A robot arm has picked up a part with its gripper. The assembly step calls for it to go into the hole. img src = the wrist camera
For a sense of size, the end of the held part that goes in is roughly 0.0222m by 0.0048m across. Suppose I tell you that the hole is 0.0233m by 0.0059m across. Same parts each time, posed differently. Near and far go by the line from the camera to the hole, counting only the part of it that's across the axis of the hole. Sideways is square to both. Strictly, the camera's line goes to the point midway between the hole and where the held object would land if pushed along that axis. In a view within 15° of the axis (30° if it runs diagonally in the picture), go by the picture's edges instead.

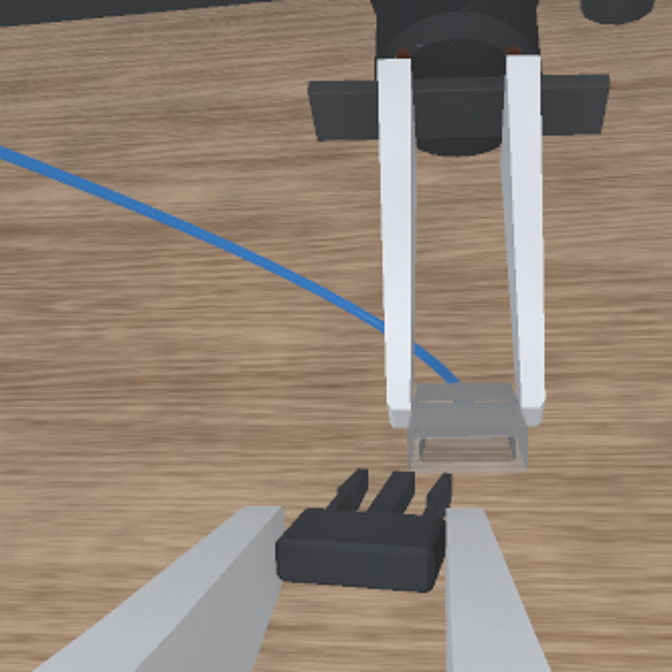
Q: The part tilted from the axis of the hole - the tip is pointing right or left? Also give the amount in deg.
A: right, 8.2°
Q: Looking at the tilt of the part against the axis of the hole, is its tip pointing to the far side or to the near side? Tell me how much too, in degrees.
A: near side, 1.6°
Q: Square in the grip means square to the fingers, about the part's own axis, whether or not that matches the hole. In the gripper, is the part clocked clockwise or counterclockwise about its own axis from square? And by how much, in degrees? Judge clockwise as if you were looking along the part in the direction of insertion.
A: counterclockwise, 0.1°
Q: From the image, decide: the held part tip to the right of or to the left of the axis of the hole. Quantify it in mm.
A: left, 13.7 mm
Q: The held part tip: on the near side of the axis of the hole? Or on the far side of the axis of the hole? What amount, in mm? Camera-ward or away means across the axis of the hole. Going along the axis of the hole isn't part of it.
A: near side, 0.3 mm
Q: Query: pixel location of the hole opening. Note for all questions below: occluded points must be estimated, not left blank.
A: (467, 450)
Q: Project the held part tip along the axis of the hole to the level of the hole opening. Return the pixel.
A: (410, 446)
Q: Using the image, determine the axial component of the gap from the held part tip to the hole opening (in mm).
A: 28.1 mm

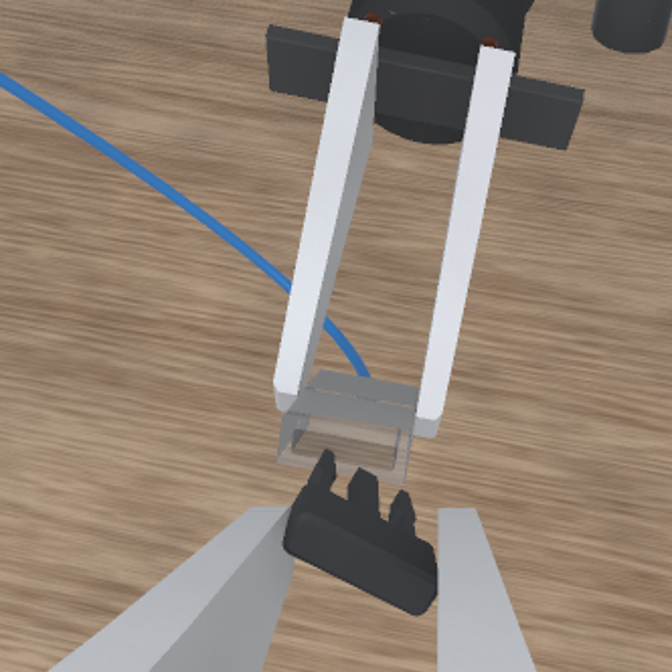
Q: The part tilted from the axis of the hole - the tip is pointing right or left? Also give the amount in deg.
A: left, 5.5°
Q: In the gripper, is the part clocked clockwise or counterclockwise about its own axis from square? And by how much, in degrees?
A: clockwise, 30.9°
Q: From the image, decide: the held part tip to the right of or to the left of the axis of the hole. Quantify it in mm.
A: right, 5.9 mm
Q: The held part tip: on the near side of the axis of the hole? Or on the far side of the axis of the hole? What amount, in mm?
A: far side, 1.0 mm
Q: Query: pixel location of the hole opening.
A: (344, 450)
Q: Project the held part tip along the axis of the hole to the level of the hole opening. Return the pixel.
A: (367, 463)
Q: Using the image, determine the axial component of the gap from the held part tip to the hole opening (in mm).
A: 12.4 mm

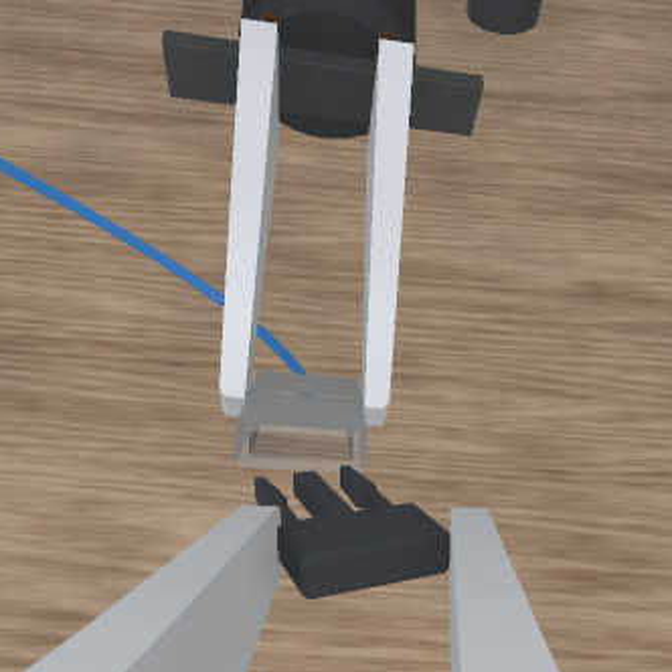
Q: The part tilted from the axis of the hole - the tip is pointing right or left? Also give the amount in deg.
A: left, 18.3°
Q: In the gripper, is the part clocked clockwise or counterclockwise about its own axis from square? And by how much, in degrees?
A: clockwise, 0.6°
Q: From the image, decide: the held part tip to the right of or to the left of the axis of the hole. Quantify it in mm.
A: right, 1.1 mm
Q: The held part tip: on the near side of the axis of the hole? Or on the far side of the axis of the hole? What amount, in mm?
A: far side, 1.9 mm
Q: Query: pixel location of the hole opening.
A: (301, 446)
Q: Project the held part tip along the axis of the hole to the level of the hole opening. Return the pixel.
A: (305, 454)
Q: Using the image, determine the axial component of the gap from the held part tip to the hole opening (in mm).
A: 19.6 mm

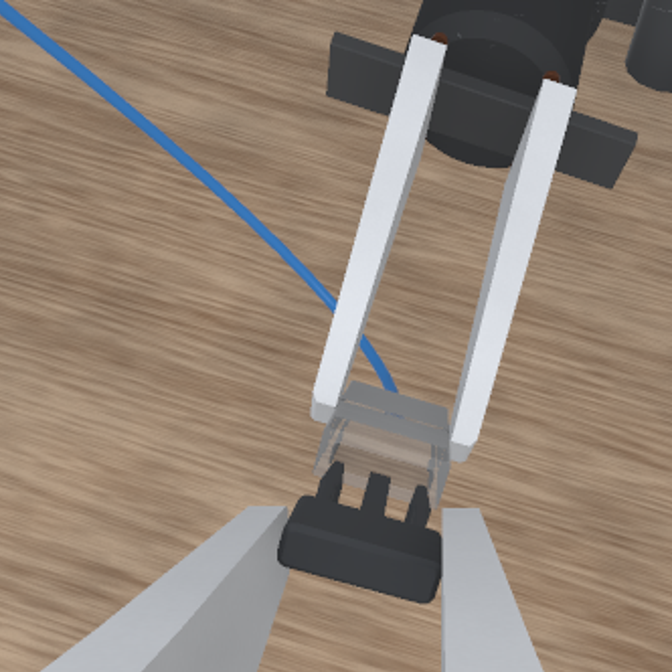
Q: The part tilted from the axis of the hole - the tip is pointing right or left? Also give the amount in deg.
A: left, 0.1°
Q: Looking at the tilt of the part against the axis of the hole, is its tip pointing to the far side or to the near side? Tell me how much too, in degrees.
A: far side, 0.1°
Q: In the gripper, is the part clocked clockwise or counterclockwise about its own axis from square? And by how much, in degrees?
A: clockwise, 16.2°
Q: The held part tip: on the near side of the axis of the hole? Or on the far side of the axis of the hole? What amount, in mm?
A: 0.0 mm
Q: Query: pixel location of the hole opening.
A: (381, 469)
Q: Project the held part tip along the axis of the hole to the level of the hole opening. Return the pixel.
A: (381, 468)
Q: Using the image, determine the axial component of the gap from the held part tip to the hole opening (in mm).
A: 11.1 mm

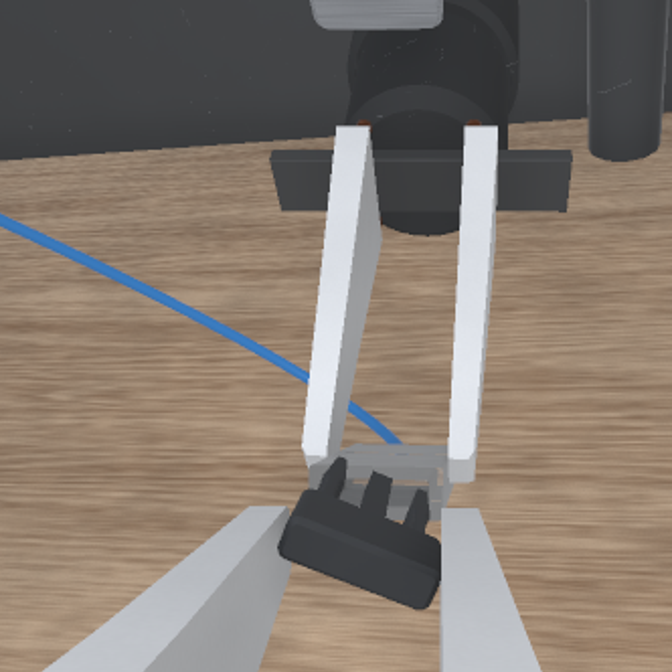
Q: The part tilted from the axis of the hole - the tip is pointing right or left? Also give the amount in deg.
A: left, 3.5°
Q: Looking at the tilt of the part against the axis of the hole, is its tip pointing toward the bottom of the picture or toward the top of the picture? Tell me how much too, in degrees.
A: up, 10.3°
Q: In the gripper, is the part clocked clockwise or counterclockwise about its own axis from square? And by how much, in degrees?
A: clockwise, 22.6°
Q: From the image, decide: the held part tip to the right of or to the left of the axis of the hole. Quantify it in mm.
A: right, 1.5 mm
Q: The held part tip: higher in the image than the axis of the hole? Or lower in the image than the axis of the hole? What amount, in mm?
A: higher, 2.6 mm
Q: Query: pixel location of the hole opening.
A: (375, 492)
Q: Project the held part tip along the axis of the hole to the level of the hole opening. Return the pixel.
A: (382, 480)
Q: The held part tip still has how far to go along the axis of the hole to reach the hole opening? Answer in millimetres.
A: Unclear from nearly end-on: probably 2 to 21 mm. A look from the side would settle it.

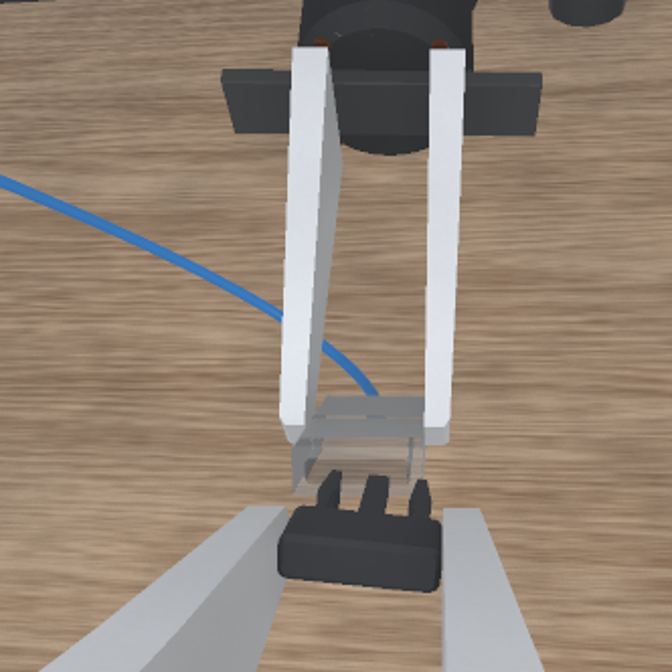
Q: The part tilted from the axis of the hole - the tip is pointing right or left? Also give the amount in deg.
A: right, 0.2°
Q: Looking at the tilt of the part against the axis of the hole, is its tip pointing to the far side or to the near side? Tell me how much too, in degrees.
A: far side, 0.6°
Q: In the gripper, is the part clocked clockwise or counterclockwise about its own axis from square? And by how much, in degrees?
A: clockwise, 5.7°
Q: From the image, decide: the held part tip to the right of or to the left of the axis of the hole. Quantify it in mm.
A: right, 5.2 mm
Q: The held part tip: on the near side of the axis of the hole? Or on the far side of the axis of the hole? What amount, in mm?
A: near side, 2.1 mm
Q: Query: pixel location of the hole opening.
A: (357, 472)
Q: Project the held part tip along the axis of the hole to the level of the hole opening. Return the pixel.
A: (382, 469)
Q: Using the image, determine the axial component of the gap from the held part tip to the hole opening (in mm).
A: 11.4 mm
